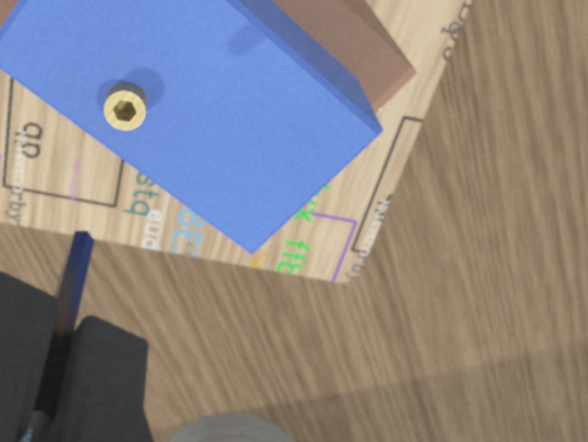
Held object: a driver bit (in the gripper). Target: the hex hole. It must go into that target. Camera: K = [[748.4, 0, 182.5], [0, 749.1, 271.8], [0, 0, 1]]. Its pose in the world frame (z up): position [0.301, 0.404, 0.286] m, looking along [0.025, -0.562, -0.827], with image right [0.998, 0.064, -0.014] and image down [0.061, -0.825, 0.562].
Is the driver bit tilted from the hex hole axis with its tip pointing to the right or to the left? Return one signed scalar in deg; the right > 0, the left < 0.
0.4
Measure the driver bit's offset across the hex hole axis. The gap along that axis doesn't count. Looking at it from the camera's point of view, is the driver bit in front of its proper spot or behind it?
behind
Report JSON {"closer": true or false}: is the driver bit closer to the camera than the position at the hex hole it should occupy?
{"closer": false}
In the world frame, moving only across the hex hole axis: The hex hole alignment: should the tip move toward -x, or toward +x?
+x
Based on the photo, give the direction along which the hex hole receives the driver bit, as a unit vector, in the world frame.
[0.00, 0.00, -1.00]
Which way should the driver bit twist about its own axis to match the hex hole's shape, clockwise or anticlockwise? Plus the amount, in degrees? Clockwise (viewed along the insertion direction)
Clockwise, 8.4°
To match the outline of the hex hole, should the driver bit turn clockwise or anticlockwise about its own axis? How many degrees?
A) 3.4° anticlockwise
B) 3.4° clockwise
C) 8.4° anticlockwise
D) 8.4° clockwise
D
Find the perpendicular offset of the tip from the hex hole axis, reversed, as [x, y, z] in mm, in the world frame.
[4.4, 10.3, 0.0]
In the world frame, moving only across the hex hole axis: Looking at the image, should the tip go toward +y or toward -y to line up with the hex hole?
+y
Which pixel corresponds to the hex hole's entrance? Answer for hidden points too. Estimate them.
[124, 111]
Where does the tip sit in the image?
[82, 239]
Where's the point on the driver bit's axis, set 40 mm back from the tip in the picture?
[38, 414]
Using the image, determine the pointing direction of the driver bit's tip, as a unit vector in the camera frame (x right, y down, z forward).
[0.02, -0.56, 0.83]
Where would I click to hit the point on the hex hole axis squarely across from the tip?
[109, 184]
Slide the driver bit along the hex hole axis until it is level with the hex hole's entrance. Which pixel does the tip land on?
[101, 159]
